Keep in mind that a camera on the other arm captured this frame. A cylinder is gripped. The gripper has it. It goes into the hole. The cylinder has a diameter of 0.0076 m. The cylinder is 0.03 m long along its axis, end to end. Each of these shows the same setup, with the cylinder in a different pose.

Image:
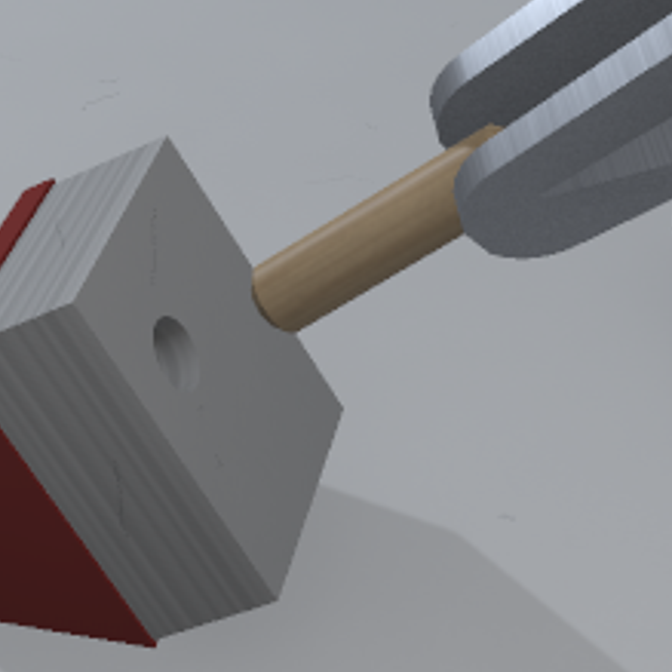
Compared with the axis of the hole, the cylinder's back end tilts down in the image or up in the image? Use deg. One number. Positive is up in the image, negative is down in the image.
8.9

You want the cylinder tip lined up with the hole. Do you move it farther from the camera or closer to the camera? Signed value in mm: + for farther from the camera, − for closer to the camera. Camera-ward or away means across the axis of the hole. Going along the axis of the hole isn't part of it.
1.0

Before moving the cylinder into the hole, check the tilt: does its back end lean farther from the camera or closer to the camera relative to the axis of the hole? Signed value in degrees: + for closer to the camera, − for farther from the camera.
-1.6

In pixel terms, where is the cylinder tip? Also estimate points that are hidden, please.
(267, 304)

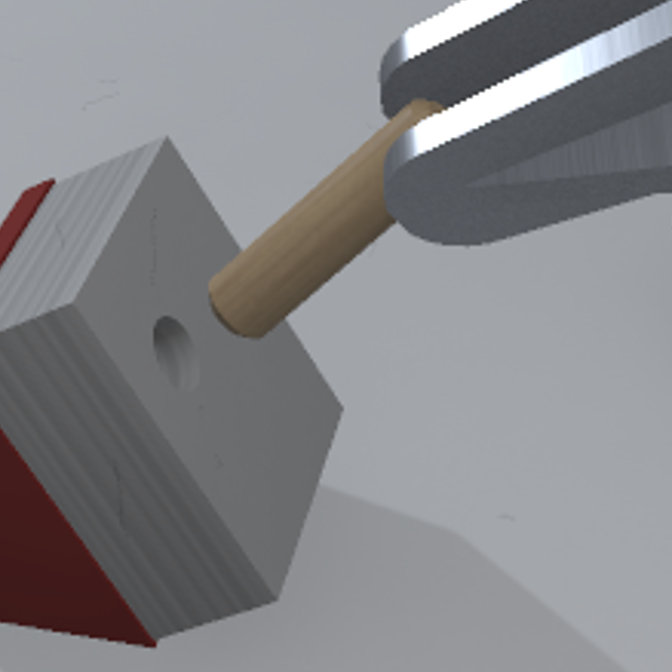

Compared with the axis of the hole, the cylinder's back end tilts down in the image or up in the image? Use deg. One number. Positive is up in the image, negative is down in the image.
18.0

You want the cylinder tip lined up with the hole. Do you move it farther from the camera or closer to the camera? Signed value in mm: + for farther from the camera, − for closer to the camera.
2.0

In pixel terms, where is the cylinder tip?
(228, 315)

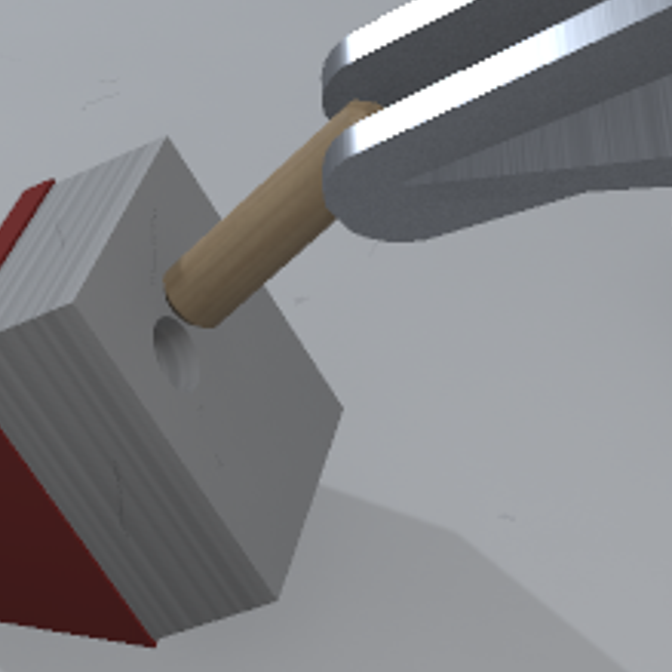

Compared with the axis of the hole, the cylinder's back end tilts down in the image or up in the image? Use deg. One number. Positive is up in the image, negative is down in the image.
17.7

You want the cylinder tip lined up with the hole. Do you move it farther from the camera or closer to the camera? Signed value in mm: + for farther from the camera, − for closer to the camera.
-3.4

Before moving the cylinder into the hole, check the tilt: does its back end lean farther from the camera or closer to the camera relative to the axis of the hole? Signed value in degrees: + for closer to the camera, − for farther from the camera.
3.6

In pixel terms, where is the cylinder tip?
(184, 305)

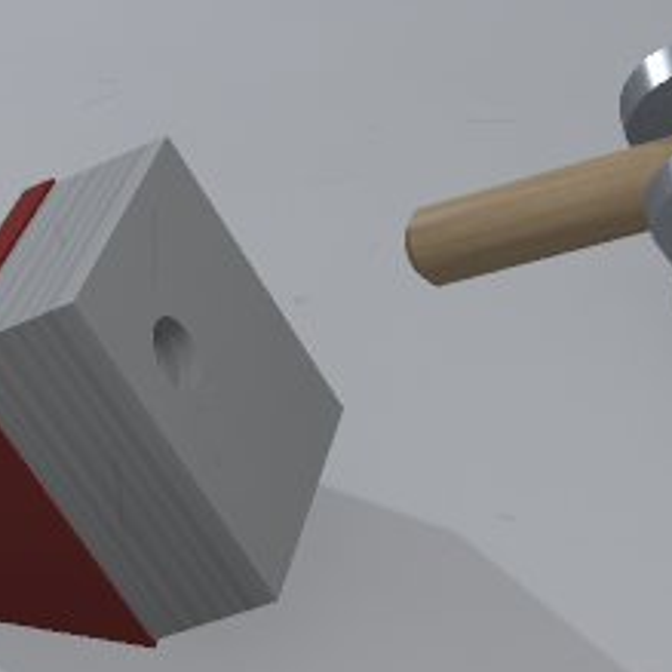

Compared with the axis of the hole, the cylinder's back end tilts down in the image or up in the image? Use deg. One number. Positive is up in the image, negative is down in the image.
-5.1

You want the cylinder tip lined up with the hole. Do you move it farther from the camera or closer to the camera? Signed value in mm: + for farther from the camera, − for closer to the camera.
1.3

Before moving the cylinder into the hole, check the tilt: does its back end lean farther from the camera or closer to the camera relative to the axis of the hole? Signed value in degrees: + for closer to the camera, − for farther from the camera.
4.6

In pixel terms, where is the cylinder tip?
(418, 250)

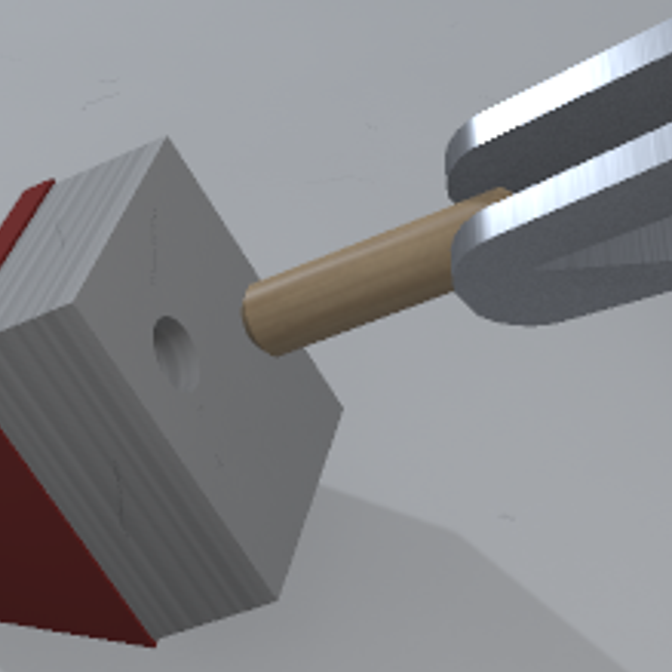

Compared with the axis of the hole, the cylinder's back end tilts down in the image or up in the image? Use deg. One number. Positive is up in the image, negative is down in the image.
0.0

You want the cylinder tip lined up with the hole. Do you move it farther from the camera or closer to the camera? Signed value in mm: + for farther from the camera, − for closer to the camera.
0.0

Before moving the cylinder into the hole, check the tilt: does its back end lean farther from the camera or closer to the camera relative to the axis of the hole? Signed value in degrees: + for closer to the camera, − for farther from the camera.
0.0

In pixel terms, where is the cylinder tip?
(255, 324)

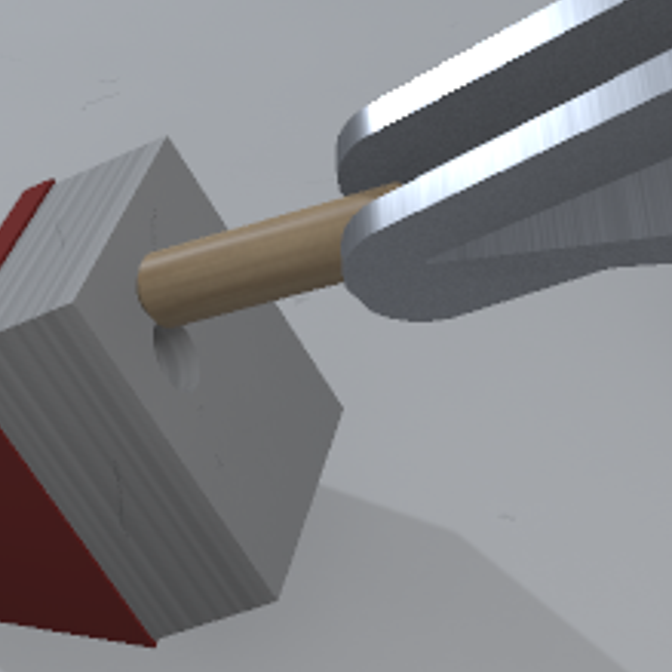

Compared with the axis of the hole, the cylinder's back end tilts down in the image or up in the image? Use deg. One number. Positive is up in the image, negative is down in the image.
-5.3

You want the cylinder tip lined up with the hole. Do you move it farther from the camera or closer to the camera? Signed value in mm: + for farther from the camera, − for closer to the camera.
5.6

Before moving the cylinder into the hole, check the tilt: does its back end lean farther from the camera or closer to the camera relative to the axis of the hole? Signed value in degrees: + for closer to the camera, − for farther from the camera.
4.9

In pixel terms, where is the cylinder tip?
(152, 292)
